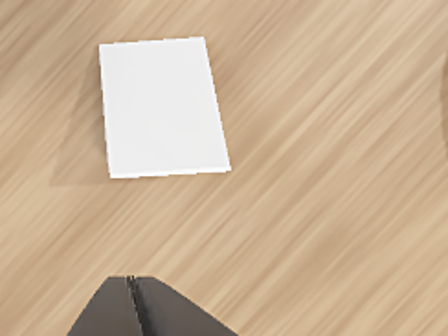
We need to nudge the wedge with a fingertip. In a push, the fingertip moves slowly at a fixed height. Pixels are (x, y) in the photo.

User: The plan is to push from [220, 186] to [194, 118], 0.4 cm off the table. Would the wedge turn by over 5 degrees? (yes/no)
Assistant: yes
